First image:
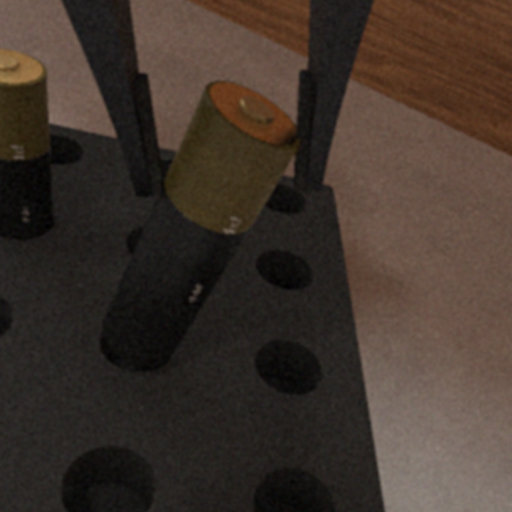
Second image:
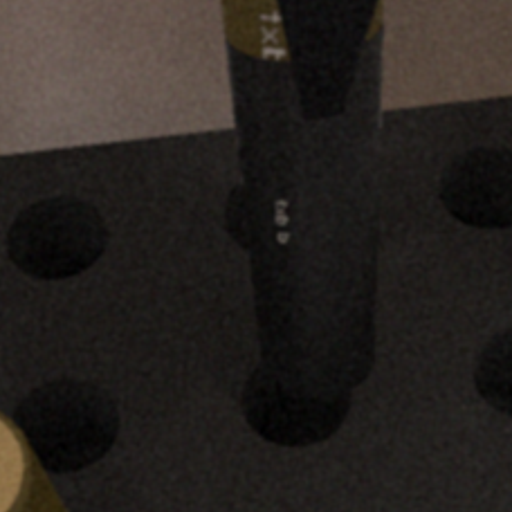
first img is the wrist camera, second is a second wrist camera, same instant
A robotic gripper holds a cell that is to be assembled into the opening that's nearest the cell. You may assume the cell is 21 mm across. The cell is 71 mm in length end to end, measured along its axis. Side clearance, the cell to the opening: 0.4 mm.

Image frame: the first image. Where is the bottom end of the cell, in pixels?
(140,335)
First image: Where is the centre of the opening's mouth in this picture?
(138,342)
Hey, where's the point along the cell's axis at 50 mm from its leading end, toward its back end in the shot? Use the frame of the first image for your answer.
(213,194)
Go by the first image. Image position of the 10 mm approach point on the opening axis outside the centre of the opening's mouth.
(141,319)
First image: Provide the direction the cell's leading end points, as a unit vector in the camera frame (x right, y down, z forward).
[-0.47, 0.60, 0.65]
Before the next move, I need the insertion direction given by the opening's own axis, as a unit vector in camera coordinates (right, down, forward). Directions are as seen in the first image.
[-0.24, 0.65, 0.72]
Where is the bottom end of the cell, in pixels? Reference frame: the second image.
(318,362)
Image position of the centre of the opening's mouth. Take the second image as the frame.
(296,398)
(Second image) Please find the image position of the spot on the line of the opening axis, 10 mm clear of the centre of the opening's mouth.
(294,360)
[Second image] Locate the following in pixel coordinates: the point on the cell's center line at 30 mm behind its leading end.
(310,180)
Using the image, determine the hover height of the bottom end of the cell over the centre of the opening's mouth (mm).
8.3 mm
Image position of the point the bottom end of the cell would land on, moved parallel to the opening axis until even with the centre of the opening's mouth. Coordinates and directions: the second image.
(318,394)
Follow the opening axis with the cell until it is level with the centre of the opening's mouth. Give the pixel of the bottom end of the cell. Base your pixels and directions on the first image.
(137,354)
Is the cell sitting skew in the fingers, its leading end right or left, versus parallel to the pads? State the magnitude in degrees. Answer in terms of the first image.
left, 27.3°
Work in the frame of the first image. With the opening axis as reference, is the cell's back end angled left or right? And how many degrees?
right, 13.7°
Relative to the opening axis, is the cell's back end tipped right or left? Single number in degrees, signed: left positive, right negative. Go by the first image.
-13.7
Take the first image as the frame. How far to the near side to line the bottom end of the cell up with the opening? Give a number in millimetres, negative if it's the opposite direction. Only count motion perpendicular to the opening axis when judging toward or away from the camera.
-4.4
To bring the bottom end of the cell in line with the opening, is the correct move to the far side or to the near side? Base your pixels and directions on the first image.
far side
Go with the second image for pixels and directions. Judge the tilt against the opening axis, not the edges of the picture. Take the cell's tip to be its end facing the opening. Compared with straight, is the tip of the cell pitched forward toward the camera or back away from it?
The tip is pitched forward toward the camera.
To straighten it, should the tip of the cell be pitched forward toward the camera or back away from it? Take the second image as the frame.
The tip should be pitched back away from the camera.
